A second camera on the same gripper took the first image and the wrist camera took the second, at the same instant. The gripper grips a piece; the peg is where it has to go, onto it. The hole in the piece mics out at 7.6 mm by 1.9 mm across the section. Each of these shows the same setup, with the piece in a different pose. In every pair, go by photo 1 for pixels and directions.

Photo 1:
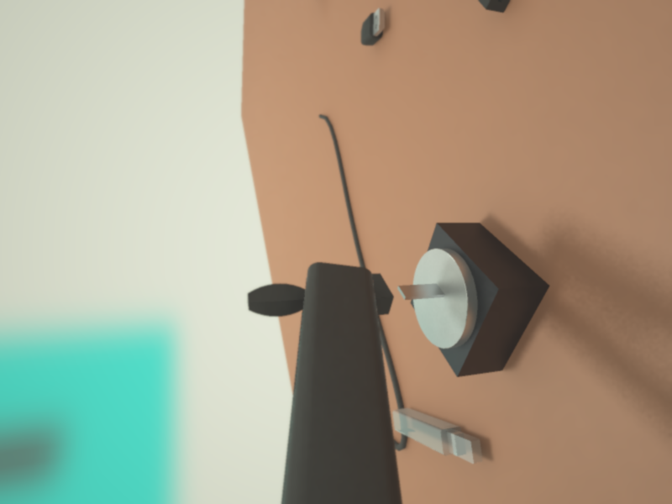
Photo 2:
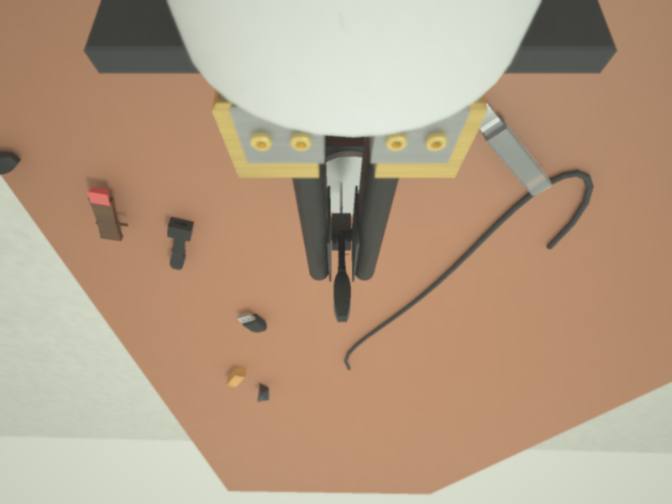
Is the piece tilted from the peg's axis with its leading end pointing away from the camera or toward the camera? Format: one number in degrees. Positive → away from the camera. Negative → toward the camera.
0

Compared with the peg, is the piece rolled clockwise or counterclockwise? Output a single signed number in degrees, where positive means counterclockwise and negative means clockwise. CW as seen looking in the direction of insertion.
0

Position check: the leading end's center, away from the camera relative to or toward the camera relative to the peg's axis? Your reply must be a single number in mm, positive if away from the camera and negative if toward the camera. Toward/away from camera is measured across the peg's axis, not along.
0.0
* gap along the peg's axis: 7.2 mm

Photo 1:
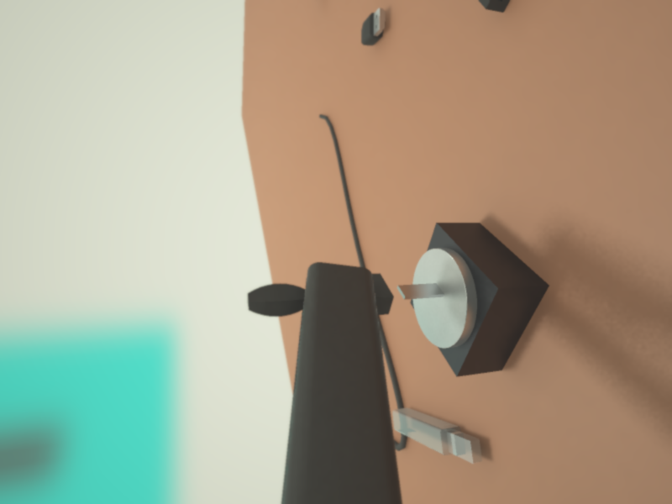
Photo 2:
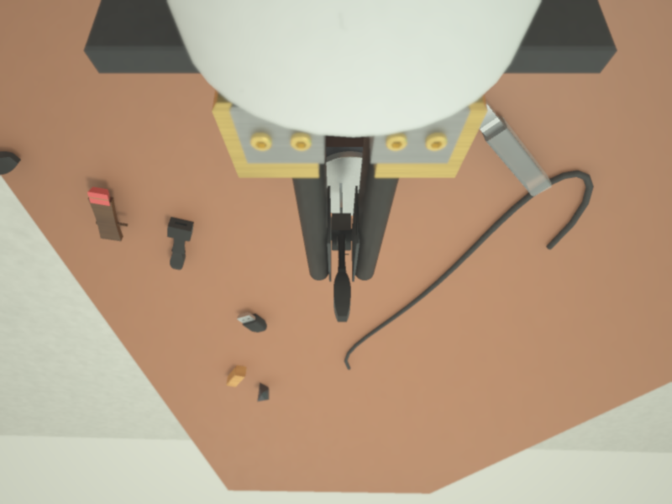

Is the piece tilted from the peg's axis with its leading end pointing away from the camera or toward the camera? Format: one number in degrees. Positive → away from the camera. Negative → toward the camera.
0

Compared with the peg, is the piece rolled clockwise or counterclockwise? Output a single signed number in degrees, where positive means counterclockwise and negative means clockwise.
0

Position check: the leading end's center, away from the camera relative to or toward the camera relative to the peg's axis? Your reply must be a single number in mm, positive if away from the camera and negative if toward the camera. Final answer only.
0.0
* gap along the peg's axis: 7.1 mm

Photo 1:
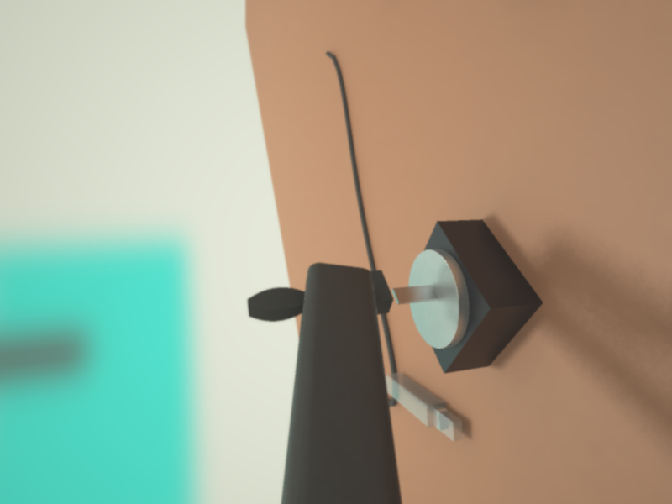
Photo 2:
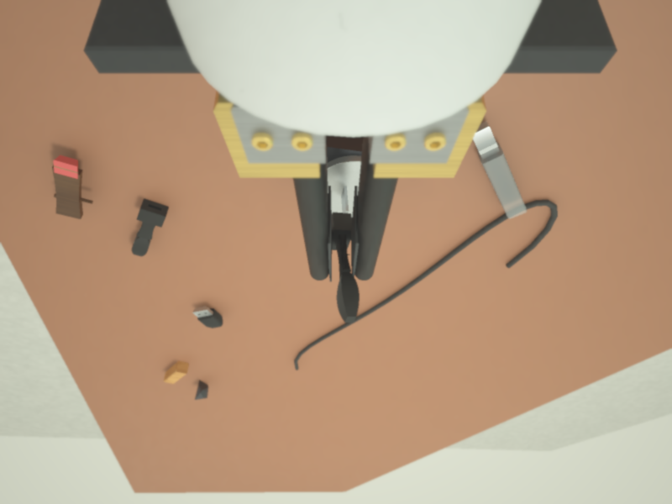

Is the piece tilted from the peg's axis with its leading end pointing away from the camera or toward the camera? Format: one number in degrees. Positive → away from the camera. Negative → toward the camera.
-2

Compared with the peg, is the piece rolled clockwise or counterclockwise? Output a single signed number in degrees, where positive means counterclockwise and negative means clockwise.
0

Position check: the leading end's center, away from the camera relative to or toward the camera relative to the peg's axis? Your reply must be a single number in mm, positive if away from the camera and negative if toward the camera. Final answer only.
-3.1
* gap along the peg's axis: 5.3 mm

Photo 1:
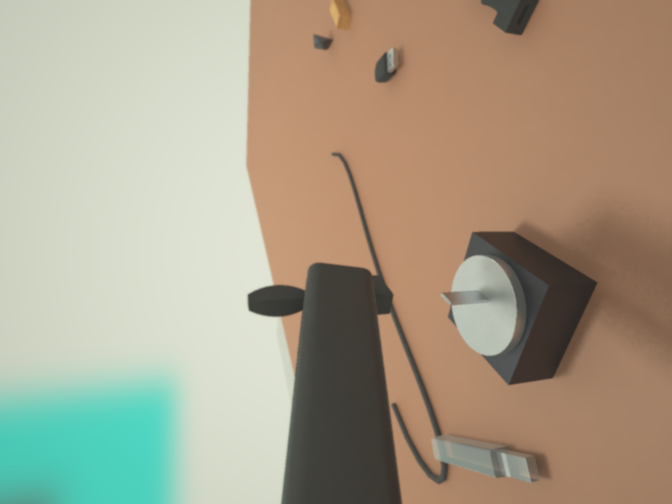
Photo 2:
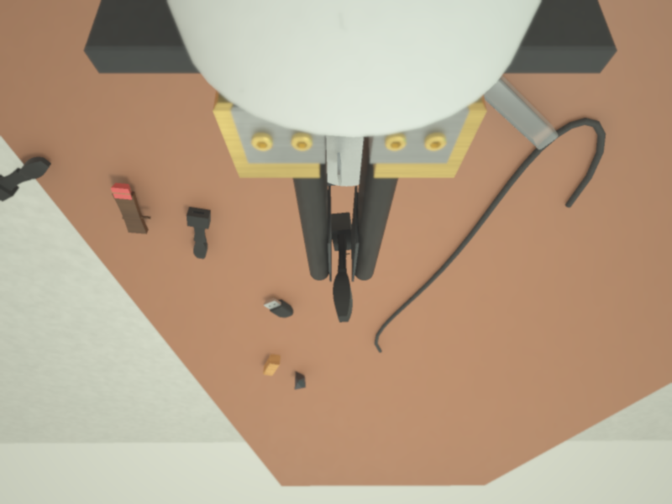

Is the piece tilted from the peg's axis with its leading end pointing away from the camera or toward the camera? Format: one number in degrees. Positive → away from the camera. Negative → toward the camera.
0

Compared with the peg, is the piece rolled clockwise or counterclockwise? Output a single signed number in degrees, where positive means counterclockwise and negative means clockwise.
0

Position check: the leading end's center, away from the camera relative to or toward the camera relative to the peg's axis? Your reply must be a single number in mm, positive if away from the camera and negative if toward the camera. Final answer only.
5.6
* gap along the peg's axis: 23.7 mm

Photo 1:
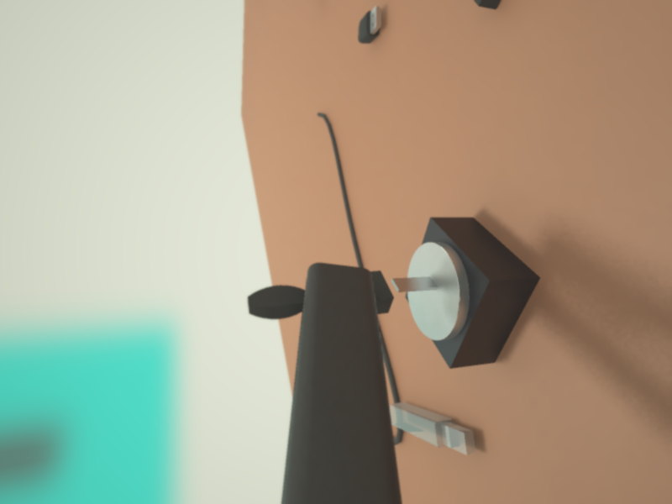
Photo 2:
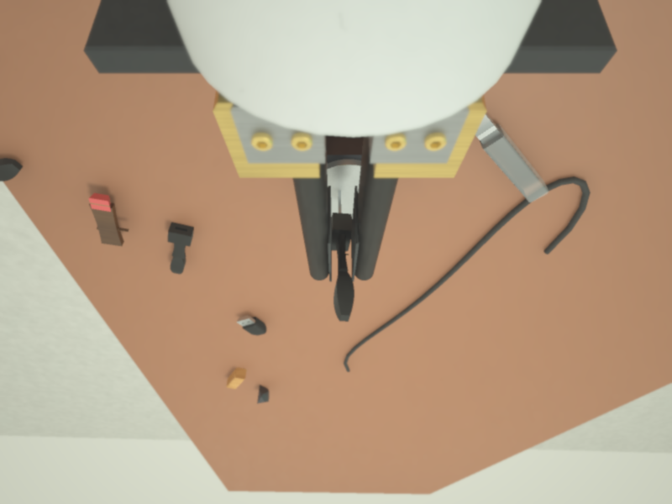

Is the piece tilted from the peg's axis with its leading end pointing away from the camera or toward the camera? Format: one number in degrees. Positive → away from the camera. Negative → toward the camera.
0

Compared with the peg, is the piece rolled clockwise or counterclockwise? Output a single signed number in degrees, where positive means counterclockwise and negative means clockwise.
-8

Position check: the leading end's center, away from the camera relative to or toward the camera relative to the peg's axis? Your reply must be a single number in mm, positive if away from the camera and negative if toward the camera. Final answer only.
-2.6
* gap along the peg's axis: 5.9 mm
